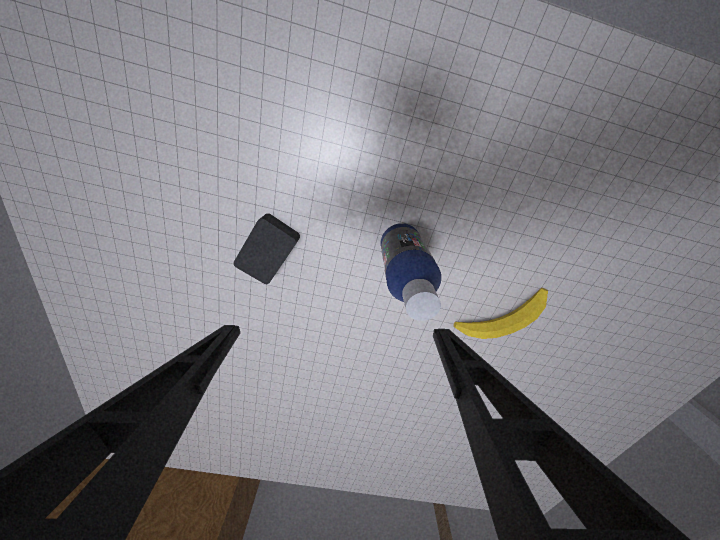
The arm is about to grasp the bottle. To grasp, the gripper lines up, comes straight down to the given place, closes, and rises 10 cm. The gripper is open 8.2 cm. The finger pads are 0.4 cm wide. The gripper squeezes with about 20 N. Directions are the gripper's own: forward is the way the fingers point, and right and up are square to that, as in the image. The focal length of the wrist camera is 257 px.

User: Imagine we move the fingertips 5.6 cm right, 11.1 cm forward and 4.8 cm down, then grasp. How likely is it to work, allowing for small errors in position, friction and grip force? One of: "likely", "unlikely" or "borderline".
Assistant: likely
